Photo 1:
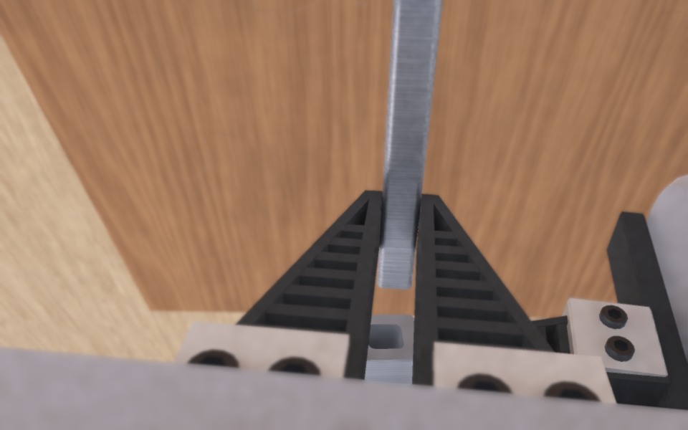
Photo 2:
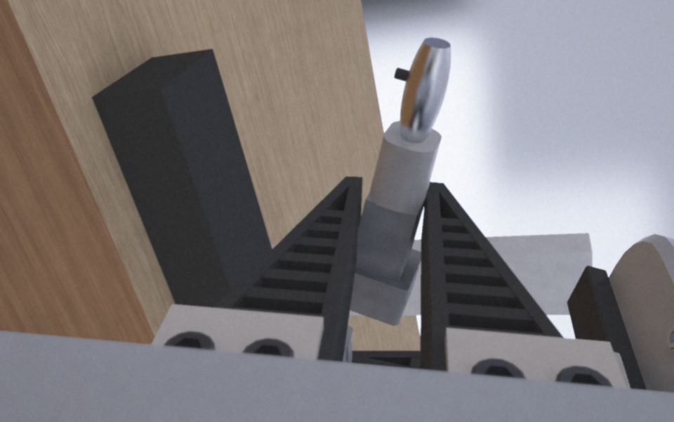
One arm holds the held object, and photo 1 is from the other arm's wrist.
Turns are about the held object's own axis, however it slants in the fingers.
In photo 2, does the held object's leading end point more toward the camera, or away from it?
Away
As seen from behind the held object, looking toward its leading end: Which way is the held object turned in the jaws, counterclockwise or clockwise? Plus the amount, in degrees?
Clockwise, 12°
